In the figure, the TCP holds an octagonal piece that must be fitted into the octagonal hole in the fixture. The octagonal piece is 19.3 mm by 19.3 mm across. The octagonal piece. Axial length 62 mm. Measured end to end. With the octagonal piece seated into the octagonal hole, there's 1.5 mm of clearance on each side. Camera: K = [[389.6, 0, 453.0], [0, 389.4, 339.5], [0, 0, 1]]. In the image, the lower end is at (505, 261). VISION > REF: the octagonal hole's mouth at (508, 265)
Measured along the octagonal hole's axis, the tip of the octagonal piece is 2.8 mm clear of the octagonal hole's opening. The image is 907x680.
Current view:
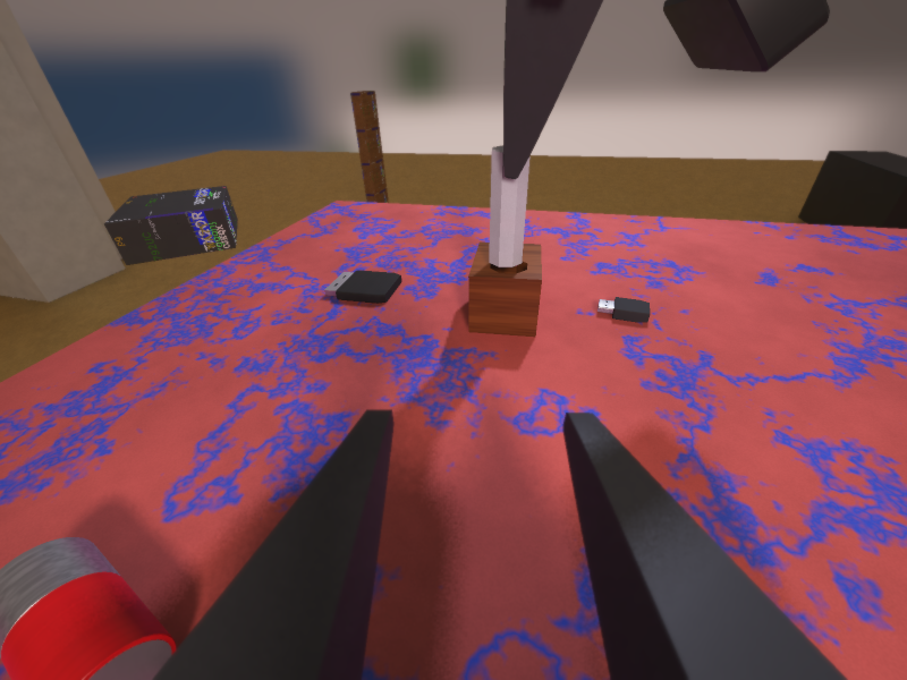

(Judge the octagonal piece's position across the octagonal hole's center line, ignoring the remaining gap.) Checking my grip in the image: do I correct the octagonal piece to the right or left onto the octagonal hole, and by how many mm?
Right, 2 mm
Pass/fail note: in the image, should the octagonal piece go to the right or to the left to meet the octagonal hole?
To the right
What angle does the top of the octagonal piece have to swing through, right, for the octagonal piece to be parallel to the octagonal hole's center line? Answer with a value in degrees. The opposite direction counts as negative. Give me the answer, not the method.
0
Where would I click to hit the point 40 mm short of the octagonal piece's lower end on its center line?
(508, 191)
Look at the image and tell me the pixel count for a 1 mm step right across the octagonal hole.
1.7
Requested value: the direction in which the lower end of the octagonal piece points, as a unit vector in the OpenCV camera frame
[0.03, 0.82, 0.57]
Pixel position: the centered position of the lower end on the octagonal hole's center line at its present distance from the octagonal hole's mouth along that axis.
(509, 261)
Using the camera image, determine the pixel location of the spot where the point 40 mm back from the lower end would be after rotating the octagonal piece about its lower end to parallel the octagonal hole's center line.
(508, 191)
